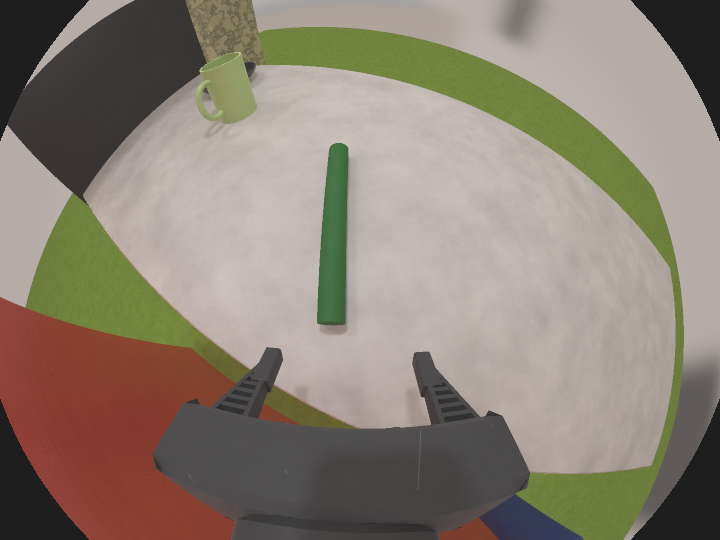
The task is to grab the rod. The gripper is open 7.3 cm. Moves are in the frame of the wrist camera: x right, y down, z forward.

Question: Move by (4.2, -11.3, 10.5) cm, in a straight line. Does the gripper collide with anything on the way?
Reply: Yes.

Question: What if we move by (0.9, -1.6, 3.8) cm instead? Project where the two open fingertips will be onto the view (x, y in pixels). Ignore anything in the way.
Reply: (310, 315) and (414, 317)

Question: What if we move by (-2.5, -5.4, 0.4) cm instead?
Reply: (242, 258) and (368, 260)

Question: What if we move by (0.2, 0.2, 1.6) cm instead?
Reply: (293, 349) and (409, 352)

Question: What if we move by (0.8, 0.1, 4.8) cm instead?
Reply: (312, 335) and (409, 336)
